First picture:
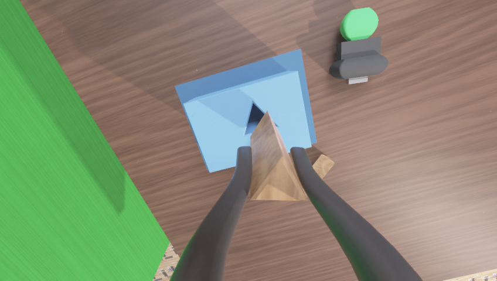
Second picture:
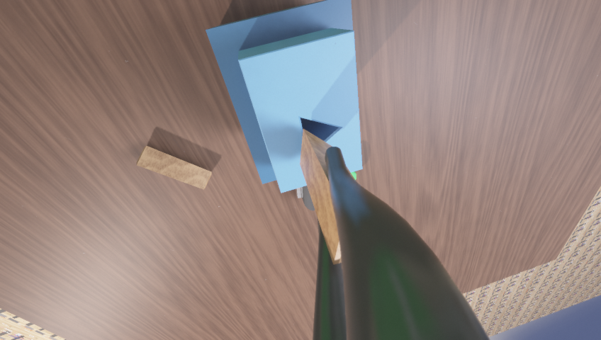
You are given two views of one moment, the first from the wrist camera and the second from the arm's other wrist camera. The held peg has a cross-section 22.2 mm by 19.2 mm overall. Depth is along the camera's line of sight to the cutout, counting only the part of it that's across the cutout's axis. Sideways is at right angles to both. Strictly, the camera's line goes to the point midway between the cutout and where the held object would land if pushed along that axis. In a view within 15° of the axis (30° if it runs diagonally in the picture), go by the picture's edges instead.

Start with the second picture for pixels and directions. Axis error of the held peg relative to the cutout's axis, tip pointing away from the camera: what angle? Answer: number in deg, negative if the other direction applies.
2

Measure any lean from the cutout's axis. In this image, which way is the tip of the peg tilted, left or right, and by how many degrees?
Right, 2 degrees

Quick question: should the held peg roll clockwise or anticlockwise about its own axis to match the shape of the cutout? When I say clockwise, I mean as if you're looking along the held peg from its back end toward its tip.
anticlockwise

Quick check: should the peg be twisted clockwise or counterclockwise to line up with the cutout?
counterclockwise

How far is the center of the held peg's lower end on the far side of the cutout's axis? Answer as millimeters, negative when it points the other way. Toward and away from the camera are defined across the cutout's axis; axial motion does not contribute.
3.0

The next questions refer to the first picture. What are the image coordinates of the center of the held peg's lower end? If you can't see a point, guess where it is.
[266, 127]

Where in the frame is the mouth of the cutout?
[258, 122]

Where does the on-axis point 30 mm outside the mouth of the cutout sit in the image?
[260, 134]

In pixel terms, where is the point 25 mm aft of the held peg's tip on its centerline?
[269, 140]

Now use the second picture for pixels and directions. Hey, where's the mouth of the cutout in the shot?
[316, 134]

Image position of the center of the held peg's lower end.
[312, 146]

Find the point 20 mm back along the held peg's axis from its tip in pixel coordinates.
[320, 163]

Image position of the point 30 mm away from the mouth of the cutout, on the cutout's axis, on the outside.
[333, 159]

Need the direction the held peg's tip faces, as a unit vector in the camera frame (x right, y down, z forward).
[-0.17, -0.52, 0.84]

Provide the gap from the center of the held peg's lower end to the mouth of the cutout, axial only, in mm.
3.6

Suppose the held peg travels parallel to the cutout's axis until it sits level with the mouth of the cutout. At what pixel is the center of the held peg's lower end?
[310, 143]

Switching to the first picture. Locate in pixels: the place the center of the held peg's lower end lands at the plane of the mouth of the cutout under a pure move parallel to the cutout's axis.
[265, 126]
